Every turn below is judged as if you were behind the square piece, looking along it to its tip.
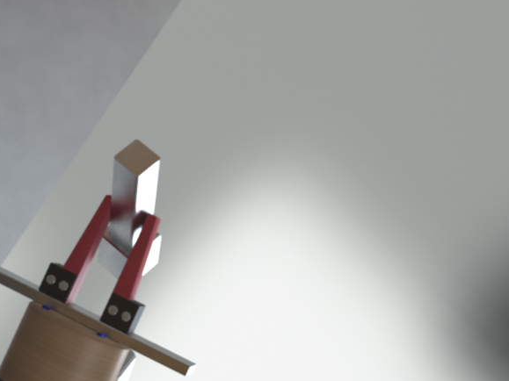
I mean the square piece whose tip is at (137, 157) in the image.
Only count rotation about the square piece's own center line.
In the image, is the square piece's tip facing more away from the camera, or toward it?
toward
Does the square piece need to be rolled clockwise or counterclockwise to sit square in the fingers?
clockwise
